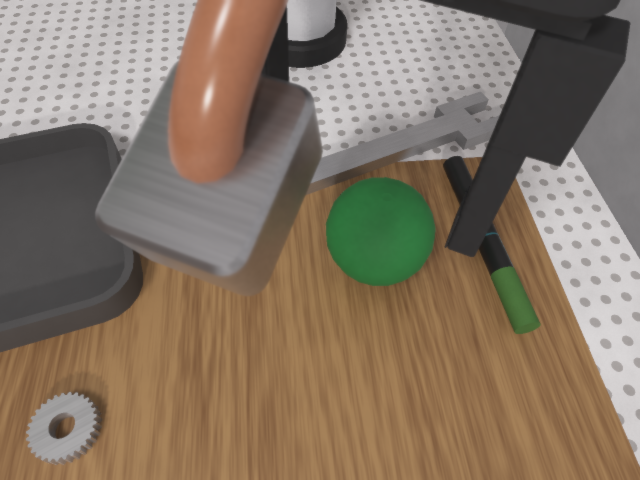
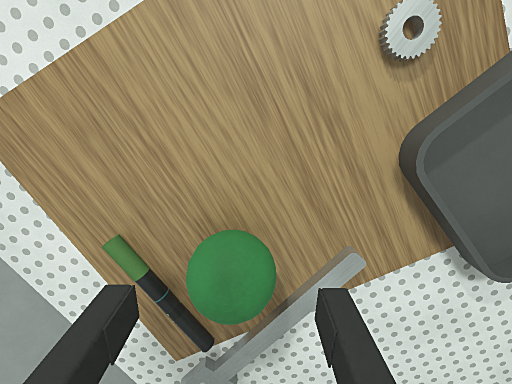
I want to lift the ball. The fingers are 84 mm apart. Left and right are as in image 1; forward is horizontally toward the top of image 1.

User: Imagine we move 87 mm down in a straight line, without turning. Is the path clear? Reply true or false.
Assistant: true
